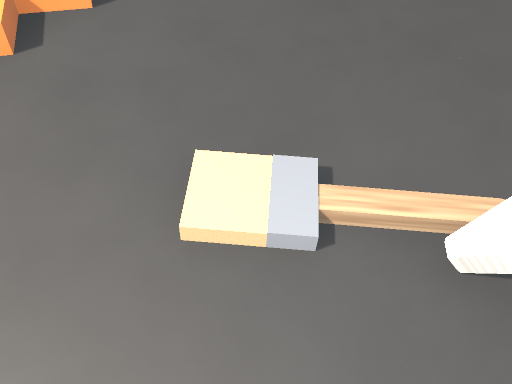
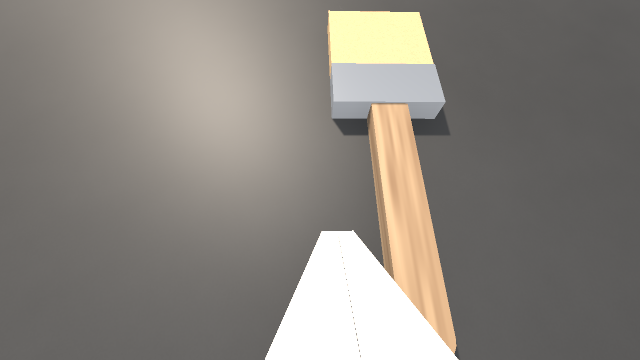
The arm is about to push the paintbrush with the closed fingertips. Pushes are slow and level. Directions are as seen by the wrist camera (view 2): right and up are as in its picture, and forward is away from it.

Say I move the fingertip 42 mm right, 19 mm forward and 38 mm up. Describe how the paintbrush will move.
It slides, and turns counterclockwise by about 20° (seen from above).

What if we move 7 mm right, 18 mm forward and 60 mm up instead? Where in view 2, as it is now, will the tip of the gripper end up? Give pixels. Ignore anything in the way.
(349, 107)

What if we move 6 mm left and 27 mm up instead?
(322, 176)

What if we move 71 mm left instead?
(156, 245)
